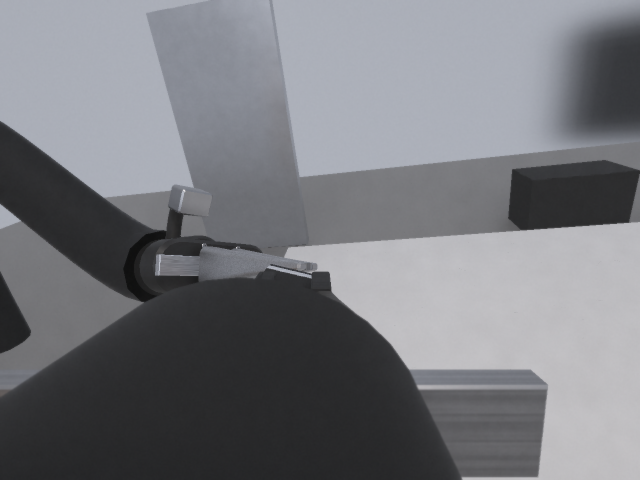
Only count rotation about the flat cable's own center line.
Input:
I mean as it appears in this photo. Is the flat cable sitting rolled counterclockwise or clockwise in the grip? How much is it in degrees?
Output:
Clockwise, 13°
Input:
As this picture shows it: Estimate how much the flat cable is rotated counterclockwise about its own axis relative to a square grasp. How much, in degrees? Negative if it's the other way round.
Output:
-13
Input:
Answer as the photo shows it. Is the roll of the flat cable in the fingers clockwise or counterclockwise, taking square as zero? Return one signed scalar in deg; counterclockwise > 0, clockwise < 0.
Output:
-13
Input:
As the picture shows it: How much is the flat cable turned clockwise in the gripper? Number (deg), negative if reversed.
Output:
+13
